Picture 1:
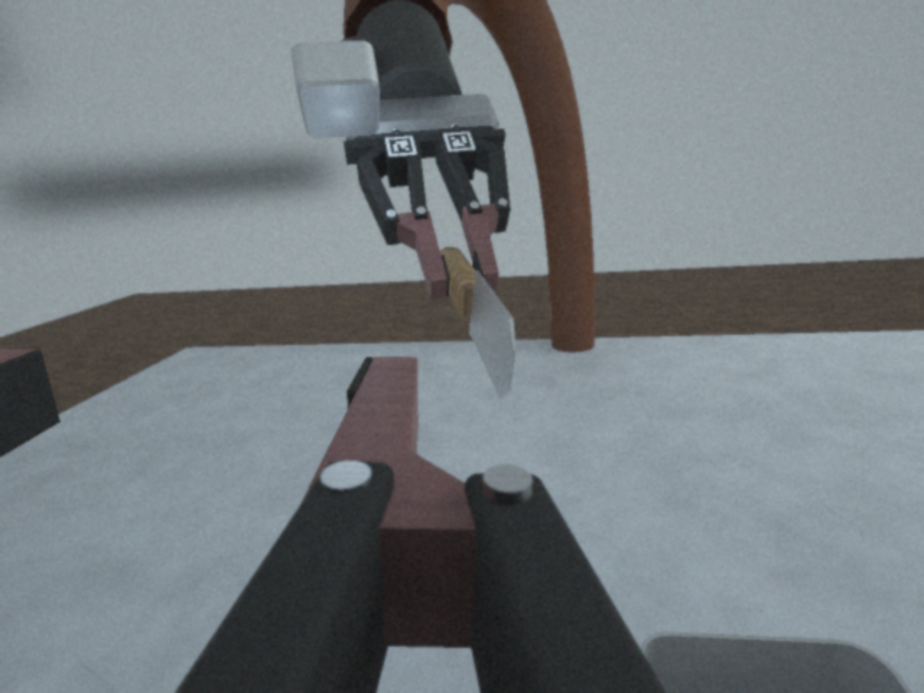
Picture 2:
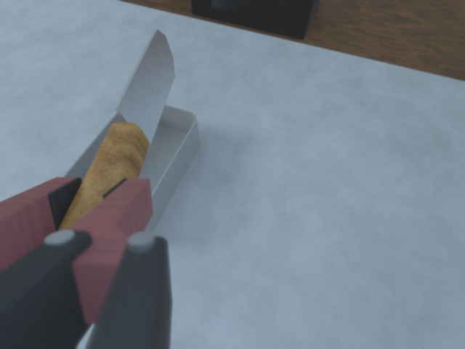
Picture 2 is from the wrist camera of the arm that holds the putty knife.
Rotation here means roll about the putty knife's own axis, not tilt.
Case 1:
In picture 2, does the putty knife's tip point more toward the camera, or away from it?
Away

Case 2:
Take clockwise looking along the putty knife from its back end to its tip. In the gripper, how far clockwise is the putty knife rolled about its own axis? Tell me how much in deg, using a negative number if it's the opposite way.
-9

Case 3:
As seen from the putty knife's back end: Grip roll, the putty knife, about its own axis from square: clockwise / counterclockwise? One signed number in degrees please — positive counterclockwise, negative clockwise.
+9

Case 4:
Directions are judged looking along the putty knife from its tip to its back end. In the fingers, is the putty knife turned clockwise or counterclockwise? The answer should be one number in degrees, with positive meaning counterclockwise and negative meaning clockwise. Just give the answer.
-9

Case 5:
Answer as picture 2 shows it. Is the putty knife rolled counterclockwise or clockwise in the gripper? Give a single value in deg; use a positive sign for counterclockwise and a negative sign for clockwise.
+9

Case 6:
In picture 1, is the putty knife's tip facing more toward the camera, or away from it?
Toward
